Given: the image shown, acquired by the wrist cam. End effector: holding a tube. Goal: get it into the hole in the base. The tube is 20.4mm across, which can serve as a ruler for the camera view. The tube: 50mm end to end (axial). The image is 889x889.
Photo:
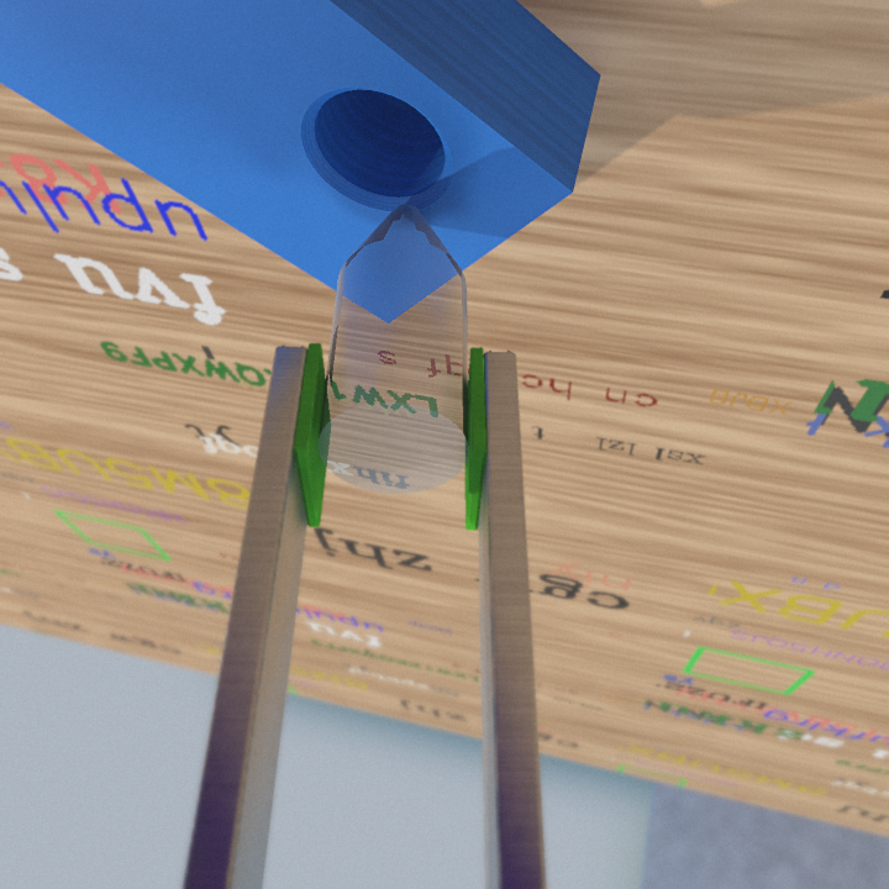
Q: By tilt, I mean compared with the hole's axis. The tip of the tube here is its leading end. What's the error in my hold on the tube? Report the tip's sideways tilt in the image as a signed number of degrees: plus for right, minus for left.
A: -9.7°
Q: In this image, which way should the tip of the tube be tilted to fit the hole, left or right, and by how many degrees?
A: Right, 9.7 degrees
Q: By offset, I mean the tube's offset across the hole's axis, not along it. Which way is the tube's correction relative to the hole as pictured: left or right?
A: Left
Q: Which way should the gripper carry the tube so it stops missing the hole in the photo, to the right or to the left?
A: It should carry it to the left.
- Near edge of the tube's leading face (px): (410, 204)
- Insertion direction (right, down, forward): [0.24, -0.86, 0.46]
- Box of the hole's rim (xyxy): [311, 97, 442, 204]
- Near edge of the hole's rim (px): (392, 105)
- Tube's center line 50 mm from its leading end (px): (393, 449)
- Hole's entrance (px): (376, 154)
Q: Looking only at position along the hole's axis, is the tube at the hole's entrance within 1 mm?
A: Yes
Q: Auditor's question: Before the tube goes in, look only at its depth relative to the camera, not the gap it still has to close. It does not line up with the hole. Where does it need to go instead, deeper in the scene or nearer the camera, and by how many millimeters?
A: Nearer the camera, 10.0 mm
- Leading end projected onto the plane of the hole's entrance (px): (407, 212)
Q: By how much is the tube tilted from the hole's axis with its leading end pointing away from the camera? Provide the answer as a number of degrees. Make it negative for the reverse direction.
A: +13.2
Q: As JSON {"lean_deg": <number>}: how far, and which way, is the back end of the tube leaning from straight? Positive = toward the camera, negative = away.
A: {"lean_deg": 13.2}
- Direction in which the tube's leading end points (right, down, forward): [0.01, -0.79, 0.61]
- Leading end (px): (406, 216)
